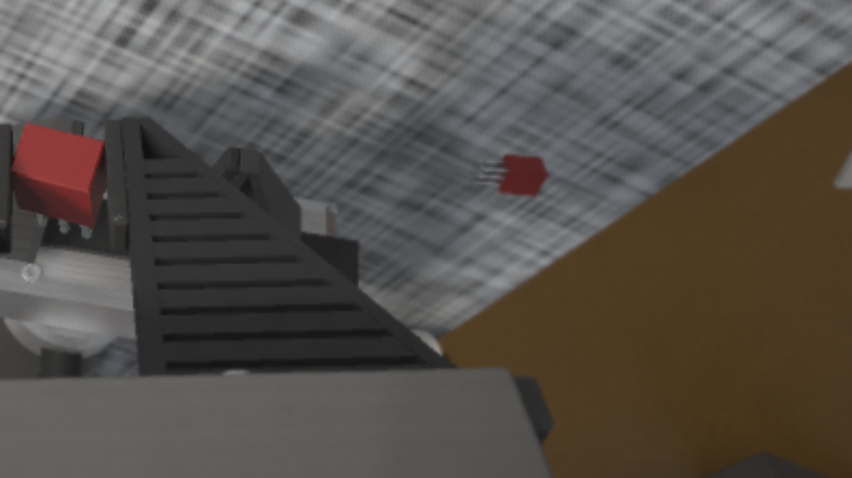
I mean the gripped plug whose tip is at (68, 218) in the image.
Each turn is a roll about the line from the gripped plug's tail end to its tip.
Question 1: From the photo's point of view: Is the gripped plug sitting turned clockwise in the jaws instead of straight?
Yes

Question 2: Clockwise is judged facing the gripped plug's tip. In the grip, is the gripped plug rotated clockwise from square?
No

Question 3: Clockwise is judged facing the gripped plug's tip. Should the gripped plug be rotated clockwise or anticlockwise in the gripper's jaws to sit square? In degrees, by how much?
Clockwise, 18°
